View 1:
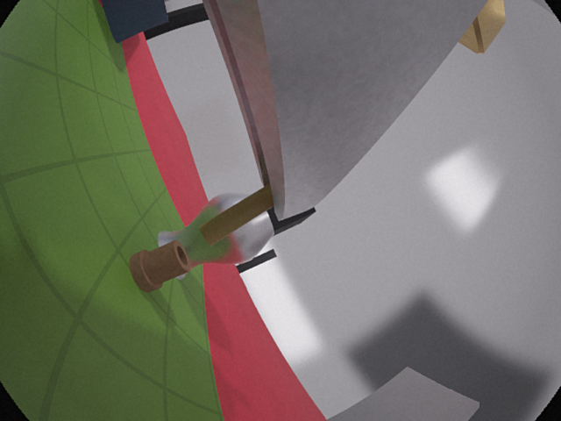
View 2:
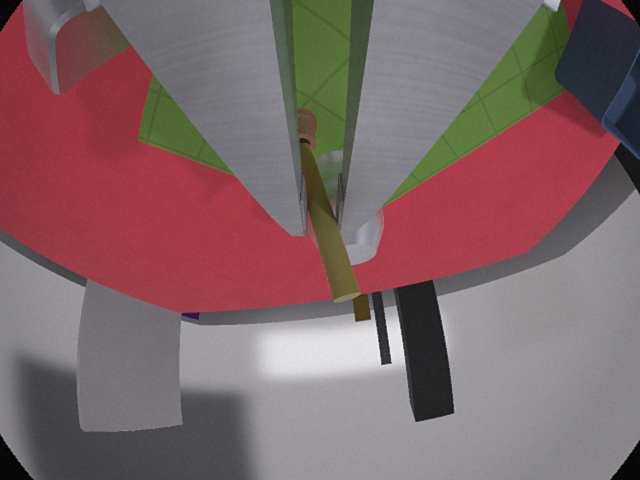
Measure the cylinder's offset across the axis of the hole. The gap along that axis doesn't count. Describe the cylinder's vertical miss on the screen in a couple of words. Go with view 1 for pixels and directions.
Too far up
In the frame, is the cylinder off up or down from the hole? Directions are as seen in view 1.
up
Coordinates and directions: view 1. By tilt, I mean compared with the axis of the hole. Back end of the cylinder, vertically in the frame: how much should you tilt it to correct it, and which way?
8.6°, down
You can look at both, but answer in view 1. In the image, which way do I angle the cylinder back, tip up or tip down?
Tip up
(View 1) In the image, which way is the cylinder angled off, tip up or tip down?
Tip down
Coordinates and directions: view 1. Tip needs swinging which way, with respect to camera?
Away from the camera.
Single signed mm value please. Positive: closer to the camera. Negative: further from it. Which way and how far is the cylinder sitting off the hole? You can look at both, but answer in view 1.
8
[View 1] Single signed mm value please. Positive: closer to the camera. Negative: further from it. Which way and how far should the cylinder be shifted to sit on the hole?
-8
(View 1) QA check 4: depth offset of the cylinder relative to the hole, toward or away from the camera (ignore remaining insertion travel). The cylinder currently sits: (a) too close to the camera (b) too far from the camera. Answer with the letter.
a
